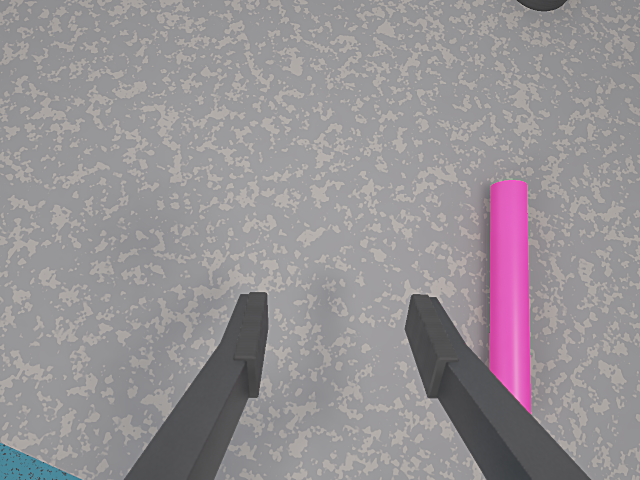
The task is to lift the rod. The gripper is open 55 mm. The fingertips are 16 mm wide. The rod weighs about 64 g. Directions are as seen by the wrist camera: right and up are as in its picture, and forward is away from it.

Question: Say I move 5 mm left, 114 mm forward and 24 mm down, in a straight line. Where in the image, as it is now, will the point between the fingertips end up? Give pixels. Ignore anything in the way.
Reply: (322, 312)

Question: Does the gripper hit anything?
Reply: Yes.

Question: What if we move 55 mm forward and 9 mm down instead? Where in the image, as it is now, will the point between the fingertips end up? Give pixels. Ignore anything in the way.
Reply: (333, 308)

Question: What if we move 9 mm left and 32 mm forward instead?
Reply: (316, 298)

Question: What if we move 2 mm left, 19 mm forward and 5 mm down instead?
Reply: (332, 313)

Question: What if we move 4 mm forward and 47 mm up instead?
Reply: (337, 193)
